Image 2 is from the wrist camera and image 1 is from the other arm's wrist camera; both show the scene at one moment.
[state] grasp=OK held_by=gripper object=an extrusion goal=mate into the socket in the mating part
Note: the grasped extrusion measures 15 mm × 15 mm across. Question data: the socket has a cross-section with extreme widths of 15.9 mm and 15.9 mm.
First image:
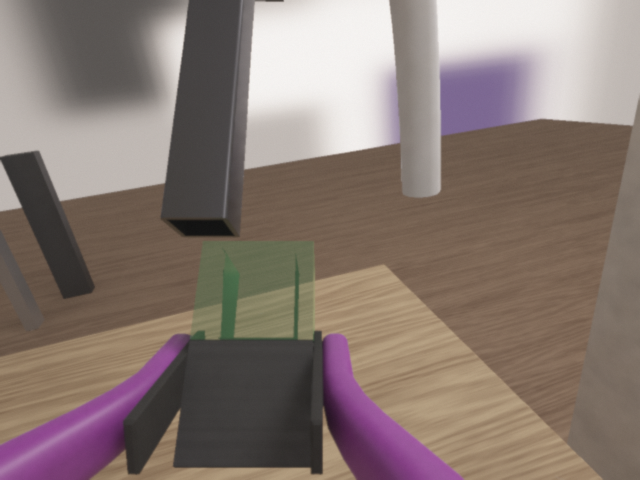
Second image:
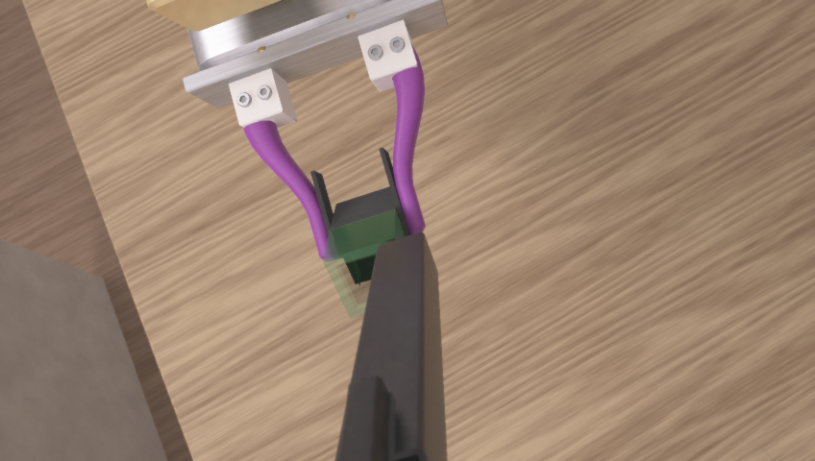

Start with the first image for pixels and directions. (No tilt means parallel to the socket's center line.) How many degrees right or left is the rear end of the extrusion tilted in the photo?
1.6° left.
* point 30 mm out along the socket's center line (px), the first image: (271, 159)
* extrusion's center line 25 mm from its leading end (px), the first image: (211, 136)

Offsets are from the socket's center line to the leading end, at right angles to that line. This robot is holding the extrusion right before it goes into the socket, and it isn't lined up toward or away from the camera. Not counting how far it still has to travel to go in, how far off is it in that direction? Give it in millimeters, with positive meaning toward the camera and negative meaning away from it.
+2.8 mm

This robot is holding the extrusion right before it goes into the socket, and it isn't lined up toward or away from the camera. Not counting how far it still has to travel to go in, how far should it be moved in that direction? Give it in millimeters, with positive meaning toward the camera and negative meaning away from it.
-2.8 mm
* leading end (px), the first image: (202, 228)

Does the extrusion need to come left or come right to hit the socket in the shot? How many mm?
Right, 15.6 mm

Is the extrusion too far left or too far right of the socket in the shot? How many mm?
Left, 15.6 mm
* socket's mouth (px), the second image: (371, 280)

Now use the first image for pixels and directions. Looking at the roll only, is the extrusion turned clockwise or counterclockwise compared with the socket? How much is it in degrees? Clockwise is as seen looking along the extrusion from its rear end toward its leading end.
0.0°
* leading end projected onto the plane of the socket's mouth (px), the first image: (199, 250)
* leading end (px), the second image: (407, 260)
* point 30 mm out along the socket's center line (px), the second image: (366, 339)
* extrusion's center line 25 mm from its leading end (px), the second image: (405, 299)
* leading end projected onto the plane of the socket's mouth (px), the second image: (407, 251)
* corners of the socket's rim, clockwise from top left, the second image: (339, 267), (386, 252), (403, 293), (357, 306)

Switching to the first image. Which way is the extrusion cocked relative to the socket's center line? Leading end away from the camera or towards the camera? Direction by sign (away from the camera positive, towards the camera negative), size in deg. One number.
6.4

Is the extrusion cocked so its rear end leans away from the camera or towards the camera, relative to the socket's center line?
towards
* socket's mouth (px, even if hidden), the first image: (265, 260)

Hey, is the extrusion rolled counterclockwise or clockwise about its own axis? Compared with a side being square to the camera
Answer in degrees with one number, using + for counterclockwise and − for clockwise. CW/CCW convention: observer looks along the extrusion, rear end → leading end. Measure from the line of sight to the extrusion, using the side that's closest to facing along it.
-18.3

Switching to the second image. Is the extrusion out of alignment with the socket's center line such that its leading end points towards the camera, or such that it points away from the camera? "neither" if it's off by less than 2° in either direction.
away

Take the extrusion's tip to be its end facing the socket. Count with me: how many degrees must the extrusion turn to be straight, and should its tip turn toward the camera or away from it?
6.2 degrees, toward the camera.
